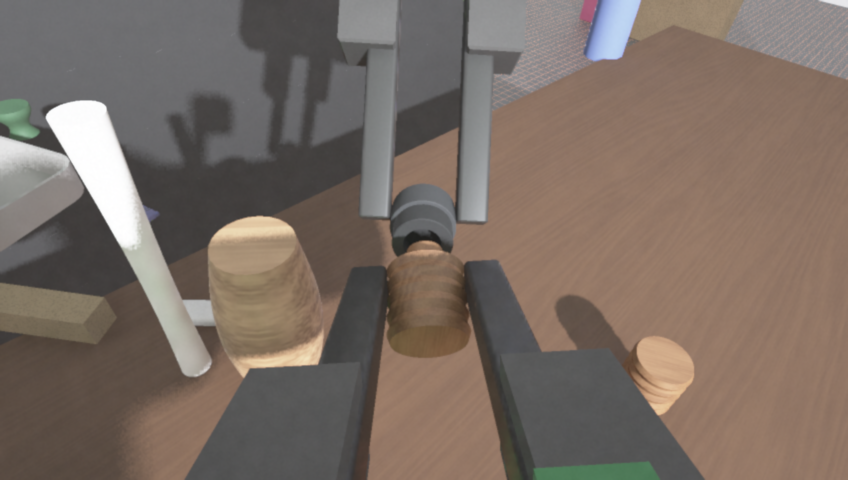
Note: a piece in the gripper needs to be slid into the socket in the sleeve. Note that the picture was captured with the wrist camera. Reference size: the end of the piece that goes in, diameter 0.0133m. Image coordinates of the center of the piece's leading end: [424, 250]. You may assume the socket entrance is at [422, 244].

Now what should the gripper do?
Tilt the piece's tail end 4 deg to the left and 17 deg toward the viewer, pivoting on its leading end. Shift the piece 0.9 mm to the left and 2.3 mm away from the viewer. Then slide it straight in.
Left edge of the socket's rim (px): [402, 244]
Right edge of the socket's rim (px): [441, 245]
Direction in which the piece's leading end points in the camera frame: [-0.05, -0.81, 0.59]
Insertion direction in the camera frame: [0.00, -0.60, 0.80]
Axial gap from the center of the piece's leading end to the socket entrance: 6.8 mm
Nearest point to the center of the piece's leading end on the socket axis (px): [422, 255]
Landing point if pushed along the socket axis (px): [424, 239]
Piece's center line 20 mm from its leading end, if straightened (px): [423, 287]
